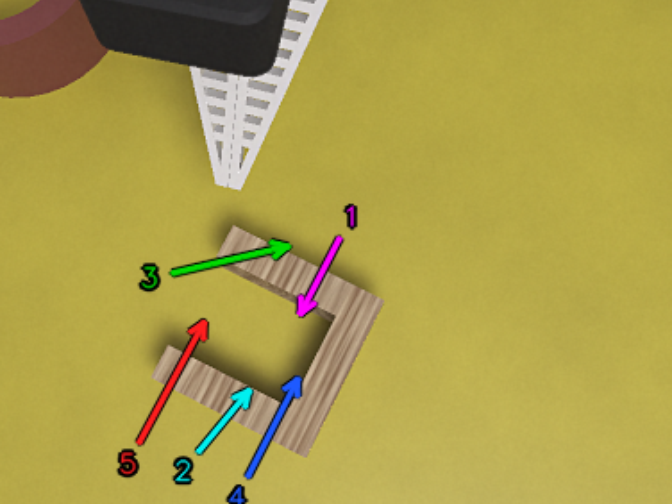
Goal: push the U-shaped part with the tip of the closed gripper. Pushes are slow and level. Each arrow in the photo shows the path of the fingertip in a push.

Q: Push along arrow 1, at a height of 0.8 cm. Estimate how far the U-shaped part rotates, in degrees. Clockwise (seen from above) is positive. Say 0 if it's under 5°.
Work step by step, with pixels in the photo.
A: The push goes from (339, 238) to (300, 313).
In the photo, it goes mostly down.
The center of mass is at (283, 348).
The push's line passes through the center of mass.
Pushing down, through the center of mass, slides it with almost no turn.
Answer: 0
